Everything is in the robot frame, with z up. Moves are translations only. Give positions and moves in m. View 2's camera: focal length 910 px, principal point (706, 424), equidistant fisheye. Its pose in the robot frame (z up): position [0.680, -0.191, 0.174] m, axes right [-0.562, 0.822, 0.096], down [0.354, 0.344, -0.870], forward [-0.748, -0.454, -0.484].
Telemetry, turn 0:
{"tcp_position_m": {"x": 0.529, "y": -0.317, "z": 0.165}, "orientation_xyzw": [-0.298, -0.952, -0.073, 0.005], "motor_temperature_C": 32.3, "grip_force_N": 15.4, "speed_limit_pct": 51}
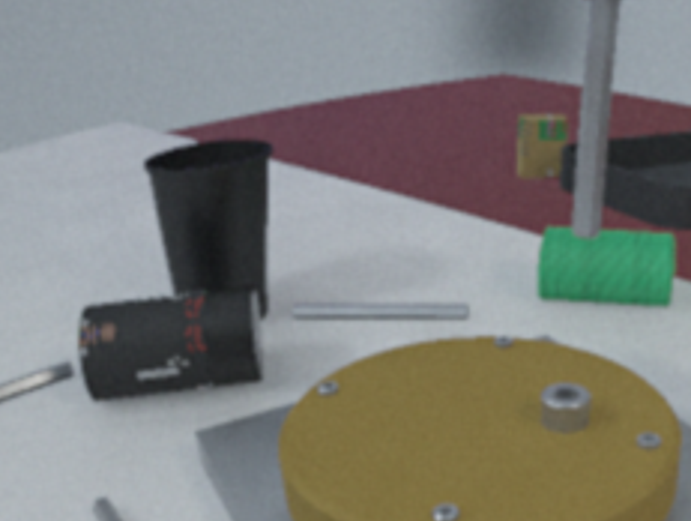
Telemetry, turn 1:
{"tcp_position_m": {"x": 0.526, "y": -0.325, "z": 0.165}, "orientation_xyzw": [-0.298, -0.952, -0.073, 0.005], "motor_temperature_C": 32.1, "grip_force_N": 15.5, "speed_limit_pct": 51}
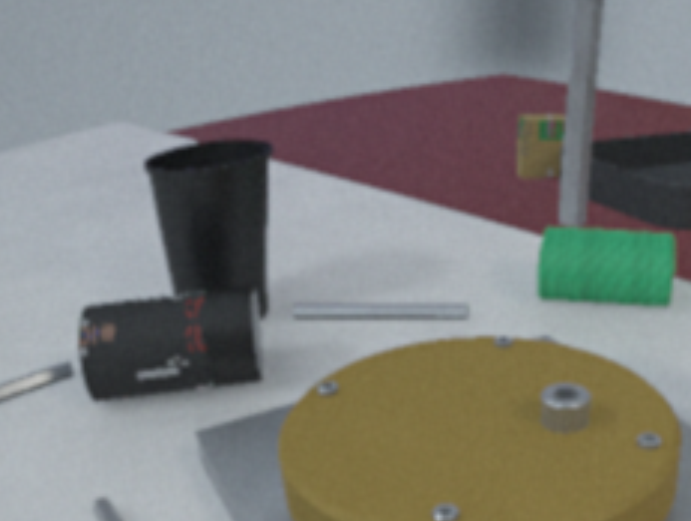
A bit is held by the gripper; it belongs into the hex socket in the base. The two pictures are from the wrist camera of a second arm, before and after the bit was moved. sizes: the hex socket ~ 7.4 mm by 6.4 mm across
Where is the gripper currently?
{"x": 0.526, "y": -0.325, "z": 0.165}
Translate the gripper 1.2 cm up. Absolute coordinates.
{"x": 0.526, "y": -0.325, "z": 0.177}
